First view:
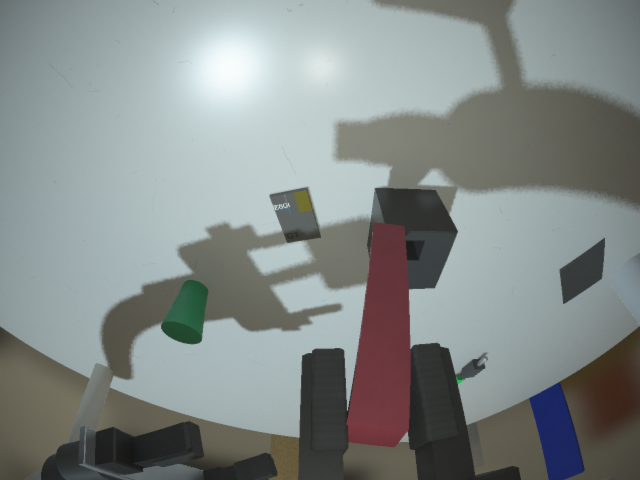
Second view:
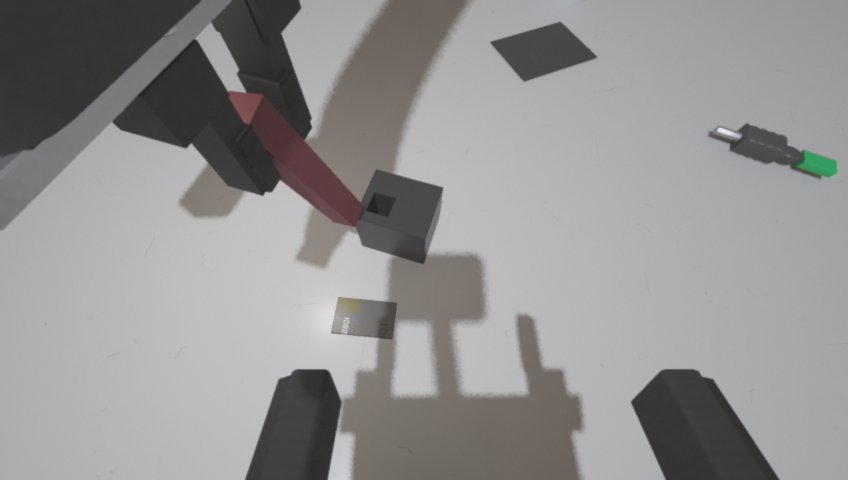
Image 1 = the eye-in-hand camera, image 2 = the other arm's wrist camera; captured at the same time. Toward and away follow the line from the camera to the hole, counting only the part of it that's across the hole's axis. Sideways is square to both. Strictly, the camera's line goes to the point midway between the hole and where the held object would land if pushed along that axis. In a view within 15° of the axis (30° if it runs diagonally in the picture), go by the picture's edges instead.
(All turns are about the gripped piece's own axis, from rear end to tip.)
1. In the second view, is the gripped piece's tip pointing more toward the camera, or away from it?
Away

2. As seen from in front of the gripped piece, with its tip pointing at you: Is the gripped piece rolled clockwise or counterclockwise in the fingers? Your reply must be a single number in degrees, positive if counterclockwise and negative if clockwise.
1
